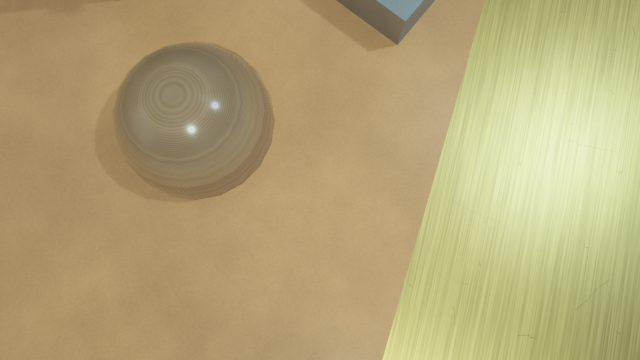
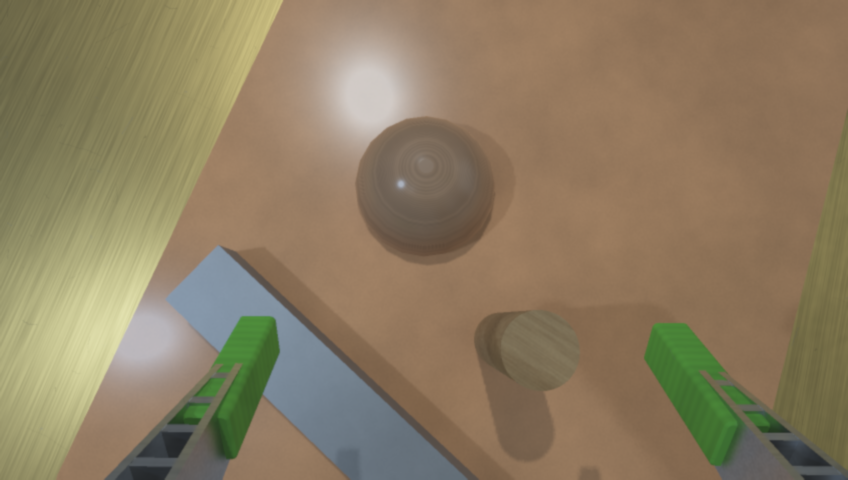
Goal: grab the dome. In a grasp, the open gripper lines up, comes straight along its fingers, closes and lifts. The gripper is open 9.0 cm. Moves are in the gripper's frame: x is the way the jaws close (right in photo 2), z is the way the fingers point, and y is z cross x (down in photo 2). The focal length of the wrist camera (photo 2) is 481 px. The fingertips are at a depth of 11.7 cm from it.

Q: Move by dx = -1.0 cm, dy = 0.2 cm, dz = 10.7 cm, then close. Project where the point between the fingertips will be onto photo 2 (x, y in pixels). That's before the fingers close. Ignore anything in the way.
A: [421, 192]

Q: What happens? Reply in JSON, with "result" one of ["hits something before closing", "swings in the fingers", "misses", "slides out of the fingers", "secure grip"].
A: {"result": "slides out of the fingers"}

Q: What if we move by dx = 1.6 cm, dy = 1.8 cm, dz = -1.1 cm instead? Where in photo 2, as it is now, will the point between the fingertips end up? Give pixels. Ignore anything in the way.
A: [528, 428]

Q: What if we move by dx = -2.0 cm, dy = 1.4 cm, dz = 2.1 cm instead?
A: [386, 331]
